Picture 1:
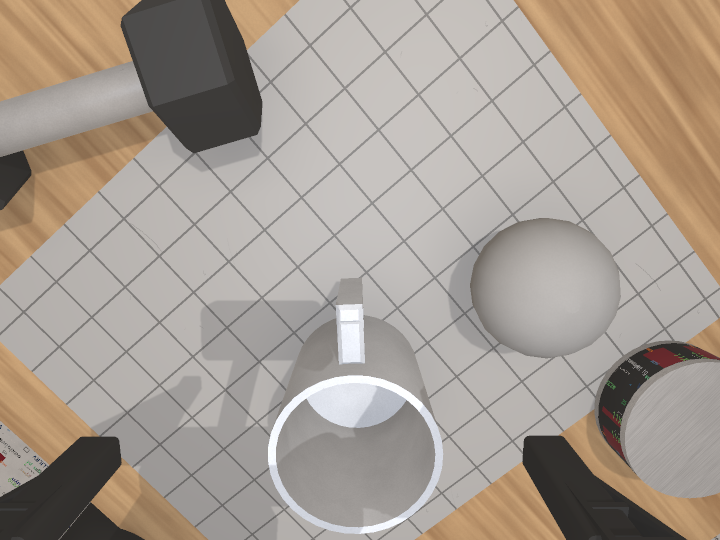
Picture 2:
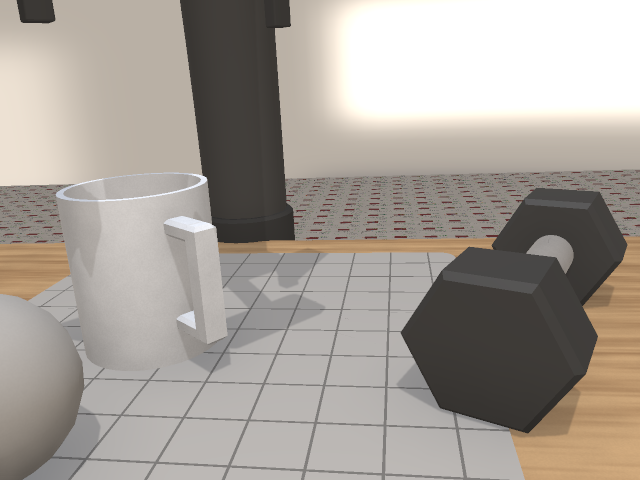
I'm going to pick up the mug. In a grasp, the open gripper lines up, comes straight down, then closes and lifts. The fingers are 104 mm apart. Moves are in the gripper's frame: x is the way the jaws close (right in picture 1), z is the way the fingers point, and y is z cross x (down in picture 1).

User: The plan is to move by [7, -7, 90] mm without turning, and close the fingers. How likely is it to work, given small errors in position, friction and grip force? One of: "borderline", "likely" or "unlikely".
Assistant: borderline
